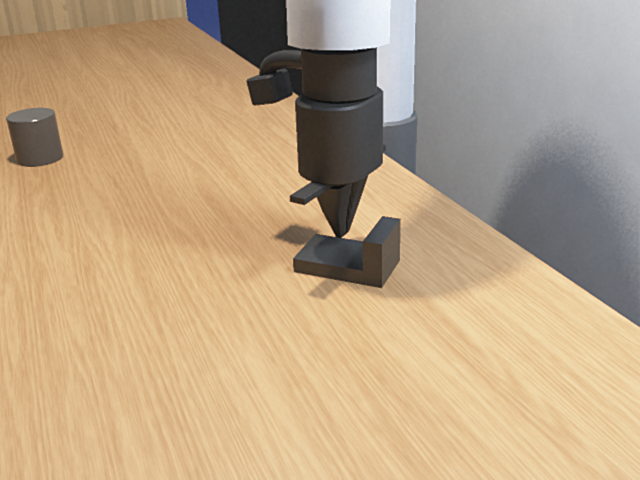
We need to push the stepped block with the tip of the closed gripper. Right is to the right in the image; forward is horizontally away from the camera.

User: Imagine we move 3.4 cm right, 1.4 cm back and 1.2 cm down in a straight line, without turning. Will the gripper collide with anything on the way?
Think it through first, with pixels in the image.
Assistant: Path of the gripper's tip: (342, 234) to (382, 253)
Height above the table: 1.9 cm to 0.7 cm
After 1.9 cm, a finger hits the stepped block at (360, 243).
Answer: Yes.
